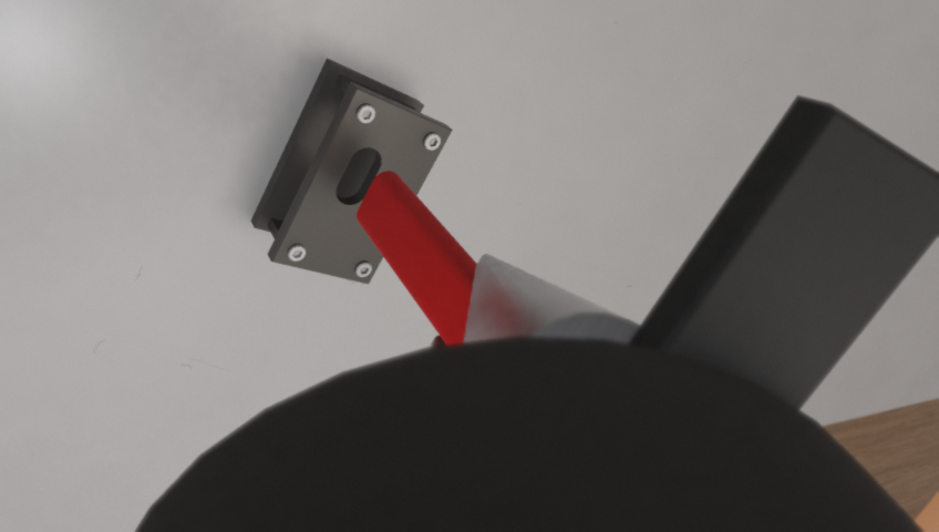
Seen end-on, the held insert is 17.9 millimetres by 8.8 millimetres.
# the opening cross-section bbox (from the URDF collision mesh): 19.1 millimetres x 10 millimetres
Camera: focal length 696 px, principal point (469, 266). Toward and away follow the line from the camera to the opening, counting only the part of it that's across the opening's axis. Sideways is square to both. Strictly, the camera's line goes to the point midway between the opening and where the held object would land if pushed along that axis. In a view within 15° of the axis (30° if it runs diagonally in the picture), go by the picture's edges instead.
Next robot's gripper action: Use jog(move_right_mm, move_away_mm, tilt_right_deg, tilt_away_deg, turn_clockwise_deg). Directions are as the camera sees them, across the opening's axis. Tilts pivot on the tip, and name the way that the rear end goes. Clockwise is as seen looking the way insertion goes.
jog(-0.4, 0.2, 0, 0, 0)

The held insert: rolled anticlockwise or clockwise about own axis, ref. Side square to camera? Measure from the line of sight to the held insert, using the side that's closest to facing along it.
Anticlockwise
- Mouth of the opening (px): (358, 176)
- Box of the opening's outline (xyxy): [336, 147, 381, 205]
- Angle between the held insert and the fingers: 28°
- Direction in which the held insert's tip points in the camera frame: [-0.46, -0.53, 0.71]
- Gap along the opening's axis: 14.1 mm
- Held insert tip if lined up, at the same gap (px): (376, 198)
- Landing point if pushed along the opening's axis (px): (359, 175)
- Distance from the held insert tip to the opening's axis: 0.4 mm
